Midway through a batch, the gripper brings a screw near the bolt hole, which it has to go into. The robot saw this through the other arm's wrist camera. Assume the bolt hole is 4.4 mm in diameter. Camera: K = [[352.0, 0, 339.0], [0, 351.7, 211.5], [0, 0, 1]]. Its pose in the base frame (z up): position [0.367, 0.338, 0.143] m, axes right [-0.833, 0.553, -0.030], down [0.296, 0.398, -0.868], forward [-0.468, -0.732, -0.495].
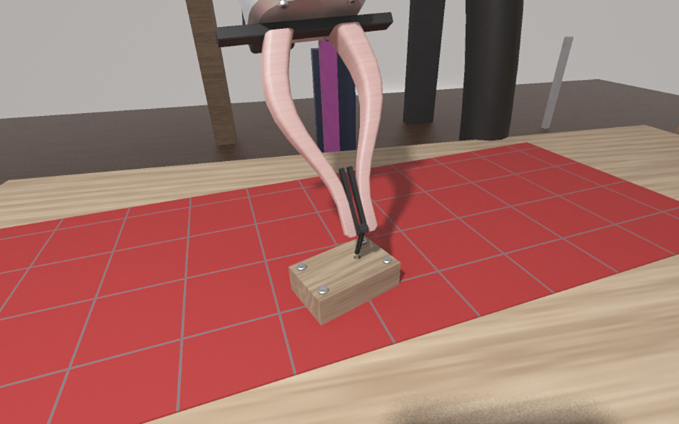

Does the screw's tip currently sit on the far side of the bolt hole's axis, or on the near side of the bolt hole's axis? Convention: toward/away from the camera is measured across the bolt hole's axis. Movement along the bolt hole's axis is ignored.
near side
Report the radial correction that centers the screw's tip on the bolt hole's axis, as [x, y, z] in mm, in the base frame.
[-1.9, -2.2, 0.0]
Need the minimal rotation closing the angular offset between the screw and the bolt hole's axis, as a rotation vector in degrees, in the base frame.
[20, -3, 0]
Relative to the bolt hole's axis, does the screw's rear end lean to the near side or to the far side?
near side
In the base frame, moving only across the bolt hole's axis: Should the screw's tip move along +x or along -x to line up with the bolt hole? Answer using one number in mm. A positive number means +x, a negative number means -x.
-1.9
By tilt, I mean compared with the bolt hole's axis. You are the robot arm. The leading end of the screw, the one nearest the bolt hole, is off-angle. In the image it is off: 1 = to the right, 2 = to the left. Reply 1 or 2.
2
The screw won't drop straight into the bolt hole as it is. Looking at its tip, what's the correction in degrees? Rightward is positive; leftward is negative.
+9°
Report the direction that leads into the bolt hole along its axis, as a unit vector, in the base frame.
[0.00, 0.00, -1.00]
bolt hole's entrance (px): (357, 257)
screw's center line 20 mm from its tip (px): (362, 231)
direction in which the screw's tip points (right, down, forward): [-0.12, 0.66, 0.74]
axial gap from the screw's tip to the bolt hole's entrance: 5.4 mm
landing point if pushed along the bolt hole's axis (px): (356, 260)
